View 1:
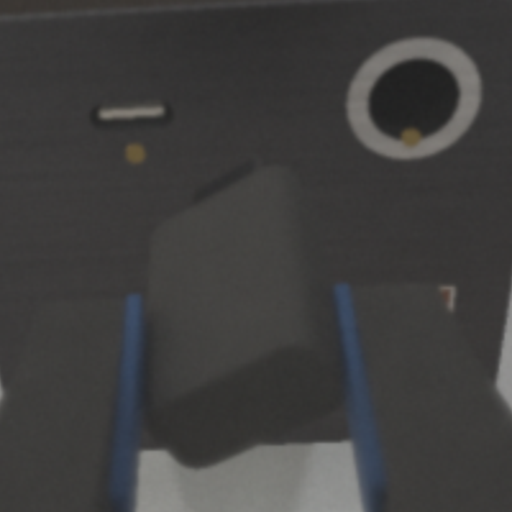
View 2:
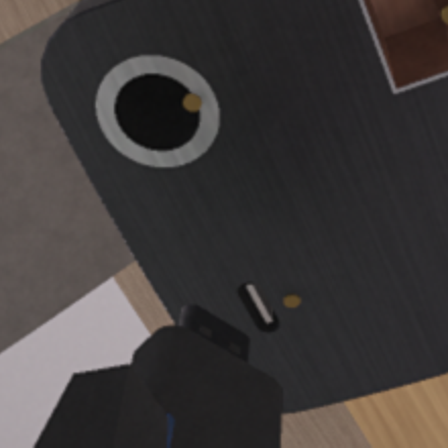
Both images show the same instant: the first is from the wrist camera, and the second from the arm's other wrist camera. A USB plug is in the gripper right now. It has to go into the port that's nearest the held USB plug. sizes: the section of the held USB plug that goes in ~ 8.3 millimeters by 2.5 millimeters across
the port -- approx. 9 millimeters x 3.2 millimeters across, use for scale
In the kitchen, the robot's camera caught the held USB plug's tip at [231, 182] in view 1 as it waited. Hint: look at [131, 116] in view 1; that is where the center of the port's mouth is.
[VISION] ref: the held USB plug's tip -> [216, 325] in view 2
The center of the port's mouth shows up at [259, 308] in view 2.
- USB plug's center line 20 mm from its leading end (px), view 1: [238, 317]
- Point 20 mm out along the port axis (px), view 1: [119, 222]
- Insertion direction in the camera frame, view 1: [0.00, -0.61, 0.80]
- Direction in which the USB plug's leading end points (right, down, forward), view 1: [0.00, -0.61, 0.80]
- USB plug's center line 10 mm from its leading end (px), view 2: [205, 393]
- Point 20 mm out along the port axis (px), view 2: [248, 427]
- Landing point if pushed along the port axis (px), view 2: [228, 247]
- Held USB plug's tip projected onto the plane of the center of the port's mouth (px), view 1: [228, 113]
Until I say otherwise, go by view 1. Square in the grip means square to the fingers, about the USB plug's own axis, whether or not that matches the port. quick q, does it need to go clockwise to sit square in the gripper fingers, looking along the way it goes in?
yes
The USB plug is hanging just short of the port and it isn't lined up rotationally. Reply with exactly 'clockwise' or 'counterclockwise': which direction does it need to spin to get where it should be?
clockwise
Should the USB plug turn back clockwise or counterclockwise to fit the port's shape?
clockwise
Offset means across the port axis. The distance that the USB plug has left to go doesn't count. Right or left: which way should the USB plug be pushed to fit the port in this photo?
It should be pushed to the left.
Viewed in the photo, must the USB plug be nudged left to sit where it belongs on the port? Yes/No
Yes
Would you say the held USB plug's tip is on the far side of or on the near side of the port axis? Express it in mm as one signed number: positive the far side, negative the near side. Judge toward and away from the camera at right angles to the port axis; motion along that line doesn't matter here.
-0.8
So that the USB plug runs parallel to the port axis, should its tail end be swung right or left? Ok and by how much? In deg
0°
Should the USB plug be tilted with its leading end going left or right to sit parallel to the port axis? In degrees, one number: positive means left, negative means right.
0
